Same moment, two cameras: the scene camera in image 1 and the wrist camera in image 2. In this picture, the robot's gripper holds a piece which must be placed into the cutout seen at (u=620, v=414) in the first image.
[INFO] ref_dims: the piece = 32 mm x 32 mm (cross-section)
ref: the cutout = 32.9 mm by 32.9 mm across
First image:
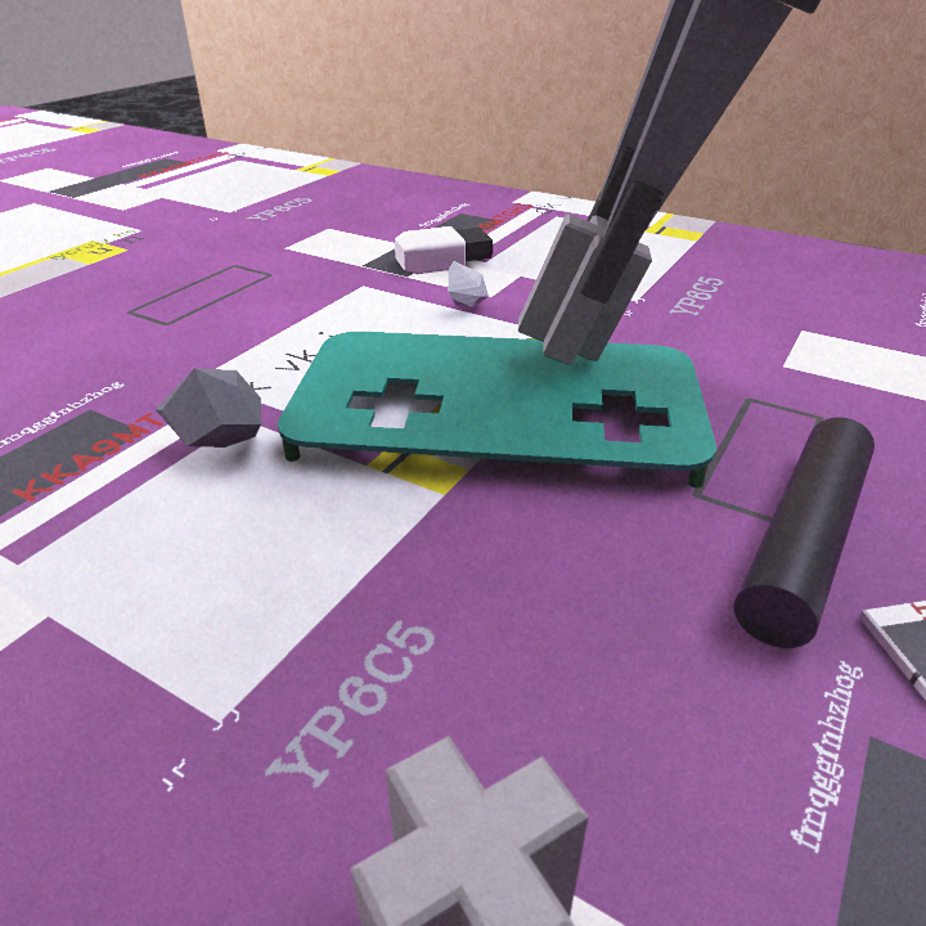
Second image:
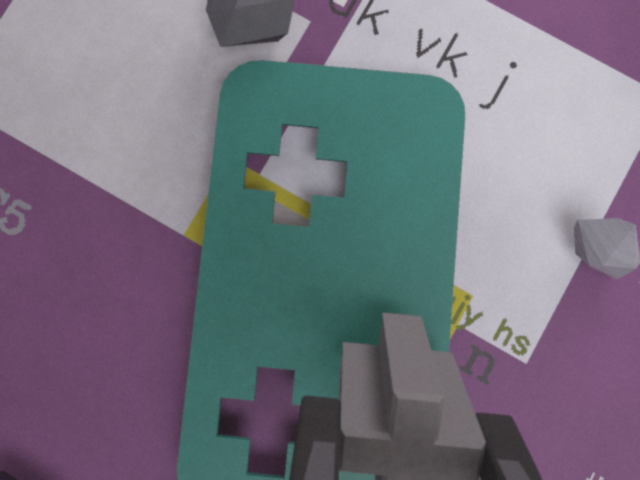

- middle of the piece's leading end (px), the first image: (556, 341)
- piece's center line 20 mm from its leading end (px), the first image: (579, 295)
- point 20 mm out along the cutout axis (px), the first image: (628, 362)
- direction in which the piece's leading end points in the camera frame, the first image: [-0.34, 0.73, 0.59]
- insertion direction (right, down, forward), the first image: [0.00, 0.81, 0.59]
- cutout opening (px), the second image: (270, 422)
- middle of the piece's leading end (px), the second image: (395, 362)
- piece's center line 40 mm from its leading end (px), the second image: (408, 448)
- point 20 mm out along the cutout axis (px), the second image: (263, 440)
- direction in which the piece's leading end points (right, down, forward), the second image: [0.04, -0.25, 0.97]
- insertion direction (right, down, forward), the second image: [0.01, 0.10, 1.00]
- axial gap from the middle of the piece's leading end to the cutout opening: 8.3 mm
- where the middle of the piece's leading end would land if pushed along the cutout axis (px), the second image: (391, 358)
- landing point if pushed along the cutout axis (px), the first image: (555, 361)
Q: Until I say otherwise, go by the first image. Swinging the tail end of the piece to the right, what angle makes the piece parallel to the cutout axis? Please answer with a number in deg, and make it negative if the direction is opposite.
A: -20
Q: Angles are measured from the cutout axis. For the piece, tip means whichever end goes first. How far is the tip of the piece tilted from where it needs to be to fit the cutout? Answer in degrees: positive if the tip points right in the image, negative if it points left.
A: -20°
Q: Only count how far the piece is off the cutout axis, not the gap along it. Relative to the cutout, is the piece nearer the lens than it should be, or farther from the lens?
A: Farther
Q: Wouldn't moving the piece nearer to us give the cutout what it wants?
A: Yes
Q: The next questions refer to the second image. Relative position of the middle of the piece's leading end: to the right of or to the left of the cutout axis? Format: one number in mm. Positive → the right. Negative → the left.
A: 37.7
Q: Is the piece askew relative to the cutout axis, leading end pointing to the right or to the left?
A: right
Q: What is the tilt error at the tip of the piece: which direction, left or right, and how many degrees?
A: Right, 2°
